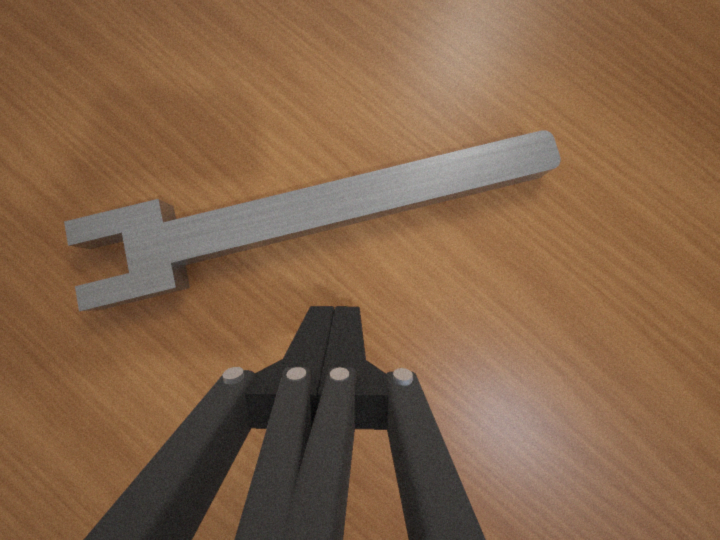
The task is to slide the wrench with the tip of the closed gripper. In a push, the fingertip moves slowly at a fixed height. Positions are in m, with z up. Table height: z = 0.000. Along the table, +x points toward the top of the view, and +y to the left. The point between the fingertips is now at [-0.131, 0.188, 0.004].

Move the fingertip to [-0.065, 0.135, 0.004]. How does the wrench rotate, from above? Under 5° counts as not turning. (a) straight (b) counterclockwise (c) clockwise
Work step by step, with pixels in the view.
The push goes from [334, 318] to [466, 153].
In the view, it goes mostly up.
The center of mass is at [298, 214].
The push's line passes right of the center of mass.
Pushing up, right of the center of mass, turns it counterclockwise.
Answer: b
